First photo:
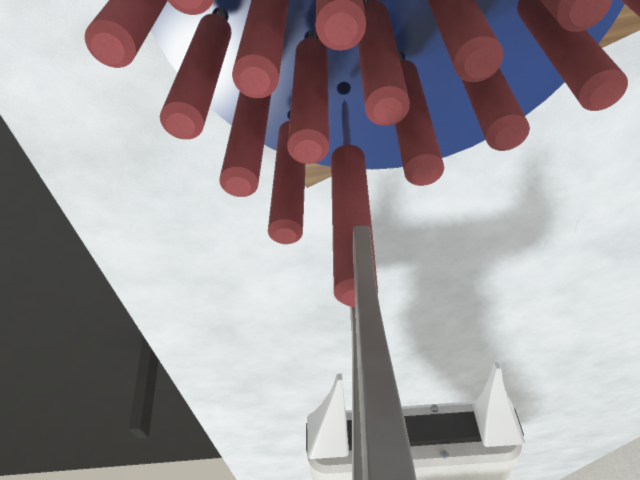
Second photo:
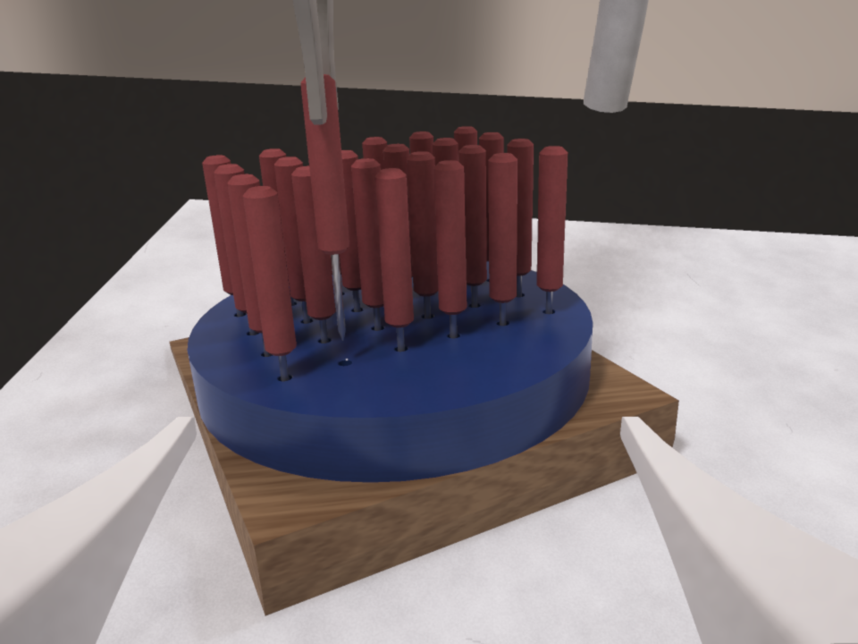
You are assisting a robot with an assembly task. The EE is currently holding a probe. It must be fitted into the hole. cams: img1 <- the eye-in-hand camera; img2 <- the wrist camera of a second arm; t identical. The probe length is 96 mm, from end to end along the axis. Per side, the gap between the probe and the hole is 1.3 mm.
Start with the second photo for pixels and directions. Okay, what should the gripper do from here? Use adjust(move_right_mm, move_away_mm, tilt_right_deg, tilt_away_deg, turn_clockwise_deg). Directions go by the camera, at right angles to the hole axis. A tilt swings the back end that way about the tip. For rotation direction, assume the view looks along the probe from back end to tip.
adjust(0.0, 0.0, 0, 0, 0)
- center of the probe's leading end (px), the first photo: [344, 100]
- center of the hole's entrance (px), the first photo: [343, 88]
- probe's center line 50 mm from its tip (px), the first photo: [349, 182]
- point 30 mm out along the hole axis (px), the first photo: [346, 130]
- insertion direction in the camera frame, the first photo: [0.00, -0.72, 0.70]
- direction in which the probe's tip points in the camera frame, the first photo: [0.00, -0.72, 0.70]
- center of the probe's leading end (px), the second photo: [343, 340]
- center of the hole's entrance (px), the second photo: [345, 362]
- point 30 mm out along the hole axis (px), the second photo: [338, 290]
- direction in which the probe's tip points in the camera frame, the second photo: [0.04, 0.92, 0.39]
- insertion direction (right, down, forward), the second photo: [0.04, 0.92, 0.39]
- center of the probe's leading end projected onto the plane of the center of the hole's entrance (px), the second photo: [345, 362]
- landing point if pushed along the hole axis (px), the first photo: [343, 88]
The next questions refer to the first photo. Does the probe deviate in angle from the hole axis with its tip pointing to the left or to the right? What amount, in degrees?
0 degrees
